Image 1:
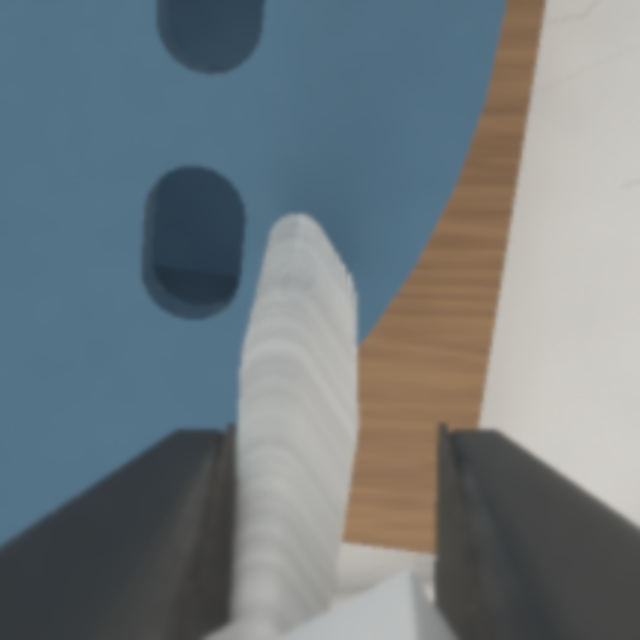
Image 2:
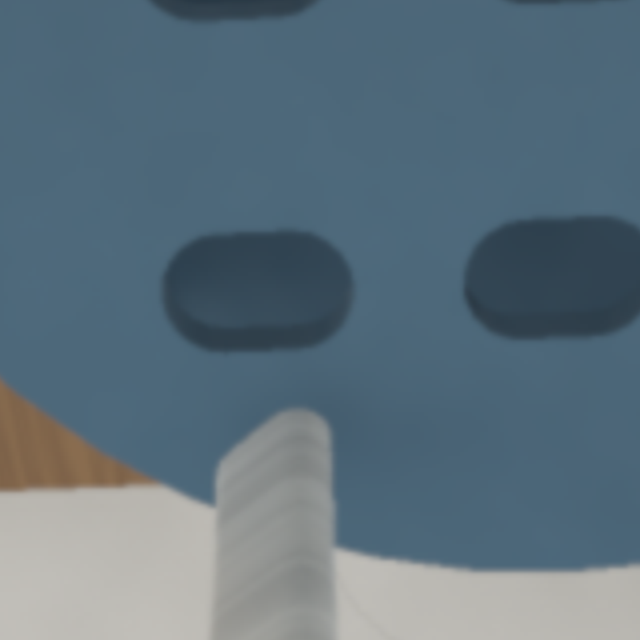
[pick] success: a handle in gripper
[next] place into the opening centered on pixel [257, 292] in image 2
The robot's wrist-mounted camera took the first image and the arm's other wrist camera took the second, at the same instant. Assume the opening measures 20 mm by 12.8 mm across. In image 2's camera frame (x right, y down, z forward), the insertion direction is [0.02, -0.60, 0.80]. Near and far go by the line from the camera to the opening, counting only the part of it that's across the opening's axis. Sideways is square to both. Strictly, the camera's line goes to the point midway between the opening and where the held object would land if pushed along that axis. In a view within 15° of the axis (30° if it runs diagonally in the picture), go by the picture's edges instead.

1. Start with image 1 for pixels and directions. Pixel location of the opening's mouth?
(192, 244)
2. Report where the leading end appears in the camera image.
(313, 258)
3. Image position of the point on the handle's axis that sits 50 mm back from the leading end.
(300, 388)
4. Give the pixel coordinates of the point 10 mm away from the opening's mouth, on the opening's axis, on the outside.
(178, 264)
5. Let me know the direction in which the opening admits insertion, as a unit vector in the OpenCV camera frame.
[0.06, -0.35, 0.93]
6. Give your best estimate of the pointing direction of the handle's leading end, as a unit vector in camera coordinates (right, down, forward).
[0.00, -0.34, 0.94]
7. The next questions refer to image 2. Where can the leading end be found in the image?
(273, 438)
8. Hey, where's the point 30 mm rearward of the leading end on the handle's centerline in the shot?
(272, 595)
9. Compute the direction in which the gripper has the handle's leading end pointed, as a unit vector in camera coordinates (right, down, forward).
[0.00, -0.64, 0.76]
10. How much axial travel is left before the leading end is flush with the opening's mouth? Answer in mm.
2 mm
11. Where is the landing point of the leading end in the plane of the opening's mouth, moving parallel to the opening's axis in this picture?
(273, 429)
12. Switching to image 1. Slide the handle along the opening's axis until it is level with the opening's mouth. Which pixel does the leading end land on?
(314, 253)
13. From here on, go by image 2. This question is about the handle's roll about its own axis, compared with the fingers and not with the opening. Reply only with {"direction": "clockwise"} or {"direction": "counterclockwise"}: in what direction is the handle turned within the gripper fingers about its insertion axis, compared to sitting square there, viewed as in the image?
{"direction": "counterclockwise"}
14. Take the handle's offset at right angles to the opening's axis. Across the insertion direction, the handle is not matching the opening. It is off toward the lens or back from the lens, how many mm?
Back from the lens, 15 mm.
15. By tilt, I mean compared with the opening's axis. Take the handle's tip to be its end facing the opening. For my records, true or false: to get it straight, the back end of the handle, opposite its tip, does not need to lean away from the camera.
True
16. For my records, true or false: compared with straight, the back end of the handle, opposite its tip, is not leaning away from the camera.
False
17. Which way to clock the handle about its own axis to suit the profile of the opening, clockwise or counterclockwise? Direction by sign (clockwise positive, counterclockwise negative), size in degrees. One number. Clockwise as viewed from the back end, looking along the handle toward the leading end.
37.4
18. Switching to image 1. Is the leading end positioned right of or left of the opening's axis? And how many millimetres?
Right, 14 mm
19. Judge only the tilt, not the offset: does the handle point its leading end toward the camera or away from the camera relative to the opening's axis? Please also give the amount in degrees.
Away, 2.3 deg
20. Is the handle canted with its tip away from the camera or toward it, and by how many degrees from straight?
Tip away from the camera, 2.3°
